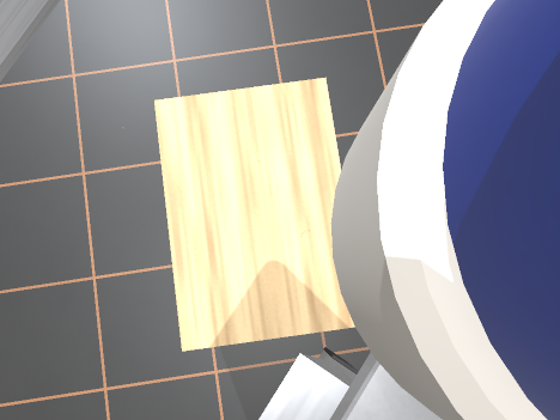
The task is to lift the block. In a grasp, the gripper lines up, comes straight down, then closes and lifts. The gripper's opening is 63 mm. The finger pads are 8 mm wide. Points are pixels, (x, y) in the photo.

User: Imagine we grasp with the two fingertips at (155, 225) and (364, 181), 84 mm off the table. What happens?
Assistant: The fingers miss it, and close on air.
